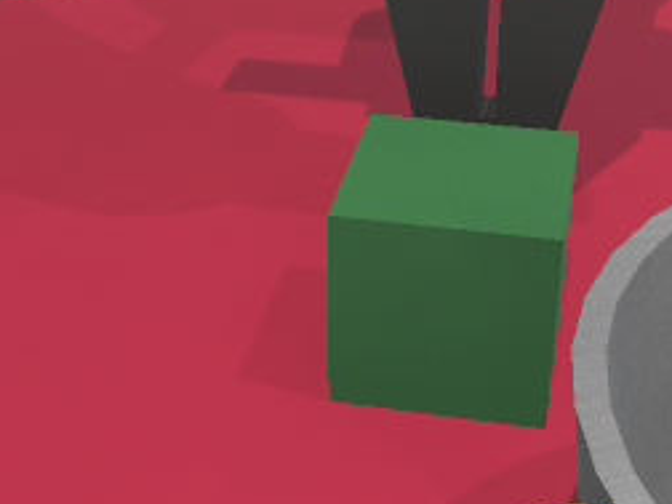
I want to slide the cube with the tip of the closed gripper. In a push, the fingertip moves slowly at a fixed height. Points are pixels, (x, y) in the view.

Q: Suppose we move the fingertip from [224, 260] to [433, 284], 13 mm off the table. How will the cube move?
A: It slides along with almost no turn.
